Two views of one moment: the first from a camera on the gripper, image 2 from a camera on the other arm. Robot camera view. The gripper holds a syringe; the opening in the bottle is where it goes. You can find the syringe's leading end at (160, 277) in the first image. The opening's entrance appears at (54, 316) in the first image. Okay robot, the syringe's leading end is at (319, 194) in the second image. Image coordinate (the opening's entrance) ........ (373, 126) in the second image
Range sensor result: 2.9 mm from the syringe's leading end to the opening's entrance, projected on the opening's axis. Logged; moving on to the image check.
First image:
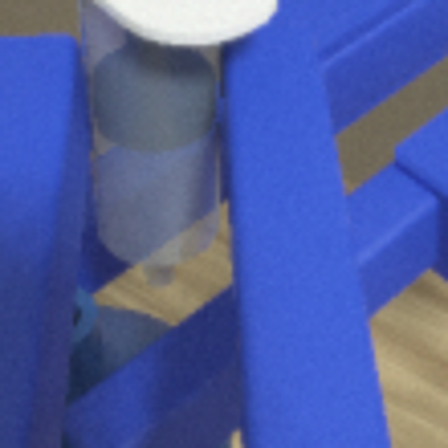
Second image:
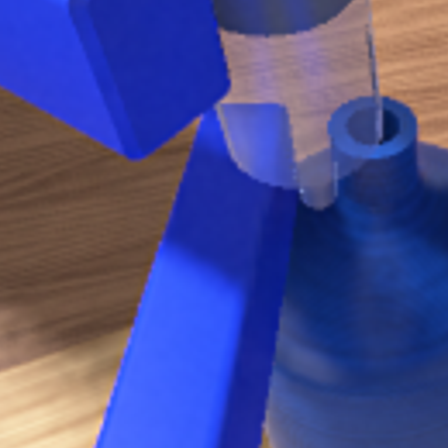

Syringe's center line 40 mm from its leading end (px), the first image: (154, 68)
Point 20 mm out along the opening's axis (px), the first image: (36, 222)
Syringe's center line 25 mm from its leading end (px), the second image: (288, 43)
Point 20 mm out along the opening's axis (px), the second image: (363, 11)
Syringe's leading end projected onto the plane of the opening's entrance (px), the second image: (322, 209)
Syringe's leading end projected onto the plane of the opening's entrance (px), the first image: (161, 289)
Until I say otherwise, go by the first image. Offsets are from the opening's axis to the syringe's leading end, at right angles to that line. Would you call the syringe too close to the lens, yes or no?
No
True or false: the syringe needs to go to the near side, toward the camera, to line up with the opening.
True
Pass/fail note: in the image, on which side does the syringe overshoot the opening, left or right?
Right
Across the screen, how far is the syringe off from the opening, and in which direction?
16 mm to the right
